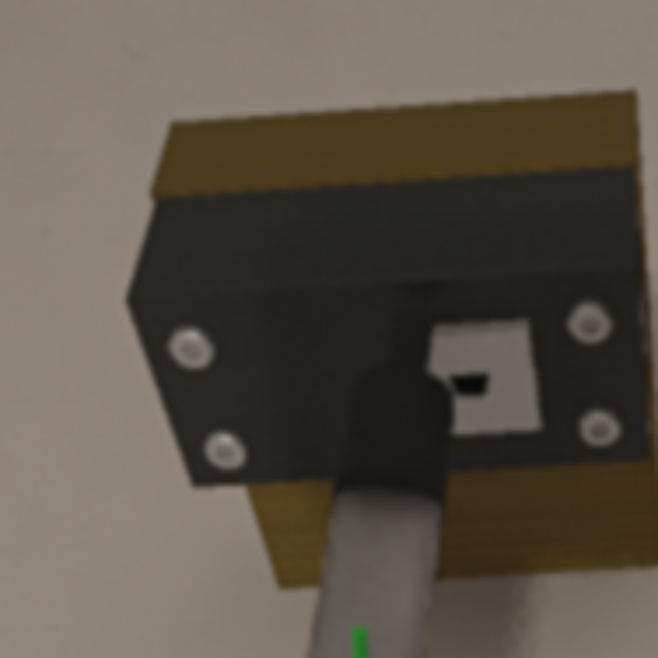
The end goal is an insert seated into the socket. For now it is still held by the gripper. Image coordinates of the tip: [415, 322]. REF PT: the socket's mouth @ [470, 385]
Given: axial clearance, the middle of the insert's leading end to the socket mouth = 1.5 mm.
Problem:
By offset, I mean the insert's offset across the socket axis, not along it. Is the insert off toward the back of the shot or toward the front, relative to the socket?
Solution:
Toward the front
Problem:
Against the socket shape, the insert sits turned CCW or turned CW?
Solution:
CW
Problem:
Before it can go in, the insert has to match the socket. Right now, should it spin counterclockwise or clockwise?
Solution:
counterclockwise
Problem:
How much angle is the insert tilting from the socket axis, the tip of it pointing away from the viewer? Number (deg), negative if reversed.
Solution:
0
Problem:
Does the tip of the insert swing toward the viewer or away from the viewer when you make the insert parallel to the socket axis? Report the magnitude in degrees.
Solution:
0°
